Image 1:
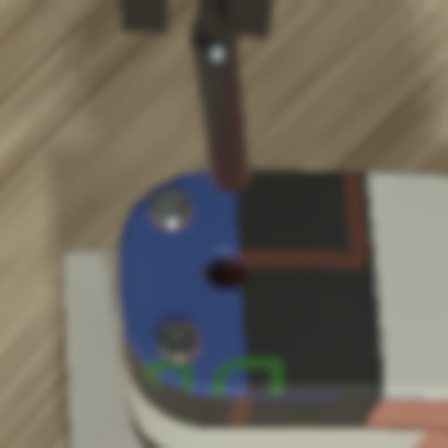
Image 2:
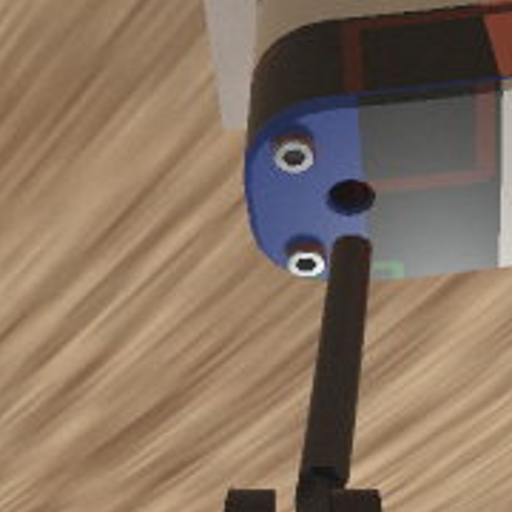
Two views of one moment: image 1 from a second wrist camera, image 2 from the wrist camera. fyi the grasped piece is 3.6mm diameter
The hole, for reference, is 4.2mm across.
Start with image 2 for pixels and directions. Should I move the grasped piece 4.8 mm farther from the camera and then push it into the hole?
No. Swing the grasped piece's back end 6 deg right, pivoting on its leading end. Then make that move, and push it straight in.
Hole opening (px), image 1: (225, 269)
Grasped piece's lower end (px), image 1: (230, 178)
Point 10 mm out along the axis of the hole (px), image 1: (230, 231)
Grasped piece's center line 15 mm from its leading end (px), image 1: (221, 102)
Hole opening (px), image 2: (350, 197)
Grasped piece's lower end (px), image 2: (352, 245)
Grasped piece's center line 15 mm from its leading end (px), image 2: (337, 373)
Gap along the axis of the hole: 12.1 mm
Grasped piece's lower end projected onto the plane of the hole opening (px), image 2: (348, 162)
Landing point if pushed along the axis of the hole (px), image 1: (223, 228)
